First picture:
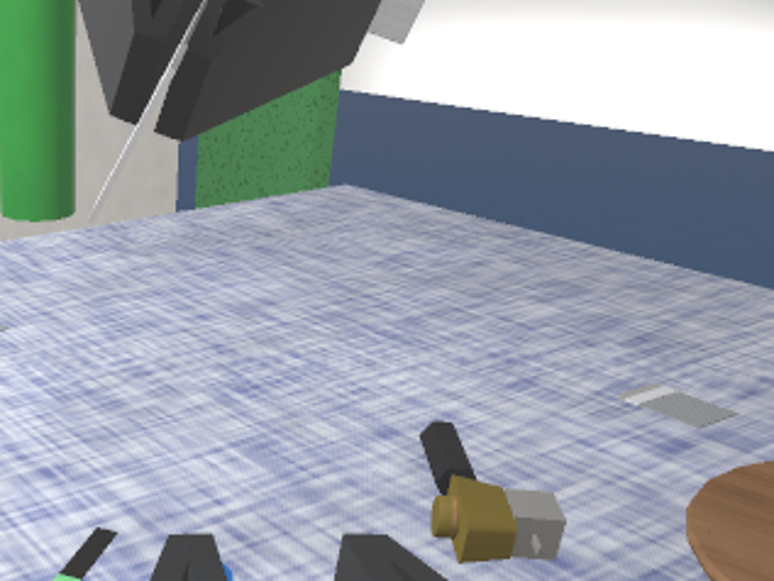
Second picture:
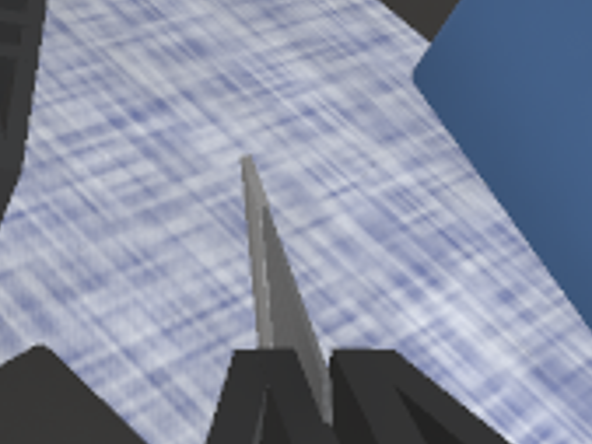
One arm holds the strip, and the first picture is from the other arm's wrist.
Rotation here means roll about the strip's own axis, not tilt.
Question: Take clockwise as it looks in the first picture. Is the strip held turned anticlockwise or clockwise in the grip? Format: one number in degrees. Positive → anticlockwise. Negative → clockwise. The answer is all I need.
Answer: -10
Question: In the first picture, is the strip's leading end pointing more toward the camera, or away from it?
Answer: Toward
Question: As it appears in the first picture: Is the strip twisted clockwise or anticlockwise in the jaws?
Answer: Clockwise
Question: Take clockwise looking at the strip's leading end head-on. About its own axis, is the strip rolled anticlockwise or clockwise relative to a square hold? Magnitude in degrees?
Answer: 10° clockwise
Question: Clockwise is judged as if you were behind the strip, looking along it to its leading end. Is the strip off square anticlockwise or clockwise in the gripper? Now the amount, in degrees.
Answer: 10° anticlockwise
